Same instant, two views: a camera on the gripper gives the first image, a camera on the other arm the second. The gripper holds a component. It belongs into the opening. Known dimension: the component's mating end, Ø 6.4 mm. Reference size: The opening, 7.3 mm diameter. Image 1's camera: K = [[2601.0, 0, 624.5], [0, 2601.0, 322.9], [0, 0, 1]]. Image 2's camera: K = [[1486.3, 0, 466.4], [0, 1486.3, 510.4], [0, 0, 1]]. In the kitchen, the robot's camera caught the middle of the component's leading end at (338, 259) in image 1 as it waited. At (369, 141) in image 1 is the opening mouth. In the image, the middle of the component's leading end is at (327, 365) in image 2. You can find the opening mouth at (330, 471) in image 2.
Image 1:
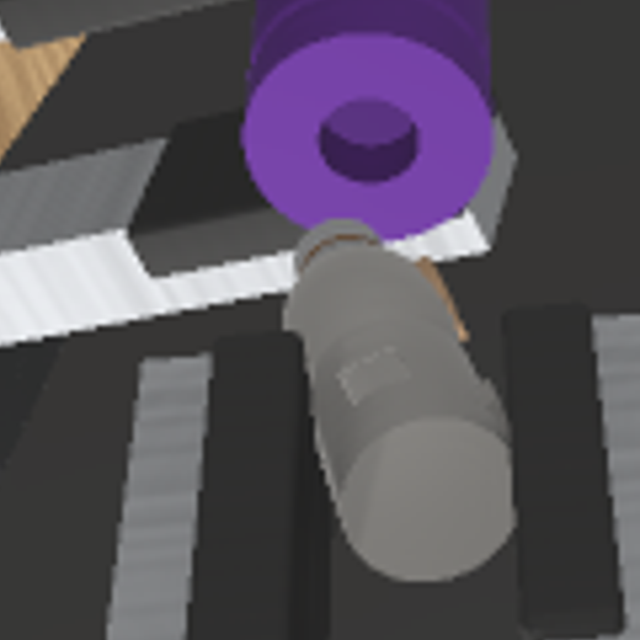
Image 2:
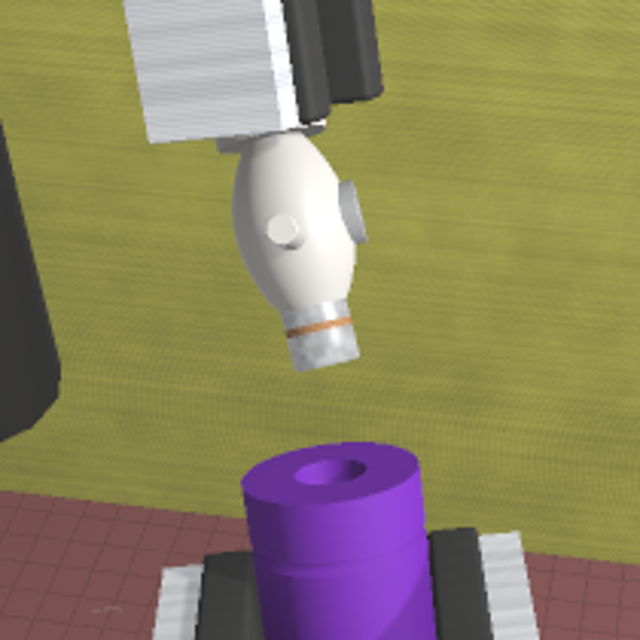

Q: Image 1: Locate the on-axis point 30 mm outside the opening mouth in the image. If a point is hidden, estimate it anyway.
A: (361, 403)
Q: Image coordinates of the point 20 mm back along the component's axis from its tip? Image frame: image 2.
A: (276, 156)
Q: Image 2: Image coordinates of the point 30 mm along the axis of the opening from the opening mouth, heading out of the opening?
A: (291, 167)
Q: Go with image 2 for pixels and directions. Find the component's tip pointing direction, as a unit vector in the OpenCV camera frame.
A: [0.23, 0.97, 0.13]
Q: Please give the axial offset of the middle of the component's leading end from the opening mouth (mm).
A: 12 mm
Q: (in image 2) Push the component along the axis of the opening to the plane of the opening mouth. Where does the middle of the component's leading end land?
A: (342, 479)
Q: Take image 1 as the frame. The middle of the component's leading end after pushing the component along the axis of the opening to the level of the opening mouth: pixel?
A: (342, 165)
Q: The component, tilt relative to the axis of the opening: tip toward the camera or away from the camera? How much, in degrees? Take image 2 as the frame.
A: toward, 15 degrees
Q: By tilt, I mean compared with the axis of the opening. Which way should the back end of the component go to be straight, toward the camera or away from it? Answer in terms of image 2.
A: Toward the camera, by 15°.
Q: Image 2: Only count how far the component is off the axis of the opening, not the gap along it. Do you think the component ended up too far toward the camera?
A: Yes
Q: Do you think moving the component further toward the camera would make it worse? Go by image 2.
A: Yes
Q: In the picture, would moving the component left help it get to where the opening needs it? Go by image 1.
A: No
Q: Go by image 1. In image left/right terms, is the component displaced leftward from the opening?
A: Yes
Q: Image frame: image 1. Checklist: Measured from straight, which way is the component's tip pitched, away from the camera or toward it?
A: The tip is pitched 13° away from the camera.
